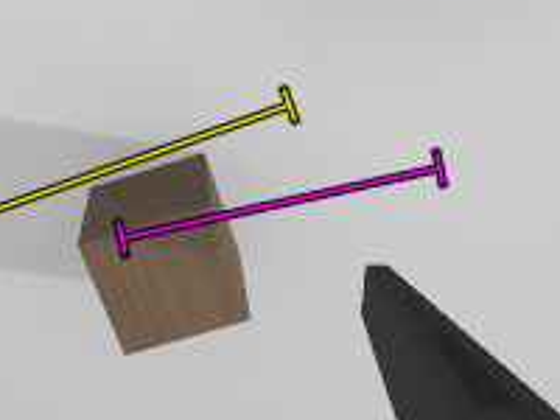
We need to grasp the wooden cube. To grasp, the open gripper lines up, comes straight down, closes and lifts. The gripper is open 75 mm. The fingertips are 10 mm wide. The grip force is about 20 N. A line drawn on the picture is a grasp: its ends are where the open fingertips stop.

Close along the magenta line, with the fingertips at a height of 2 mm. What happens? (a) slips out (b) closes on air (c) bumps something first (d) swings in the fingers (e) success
c
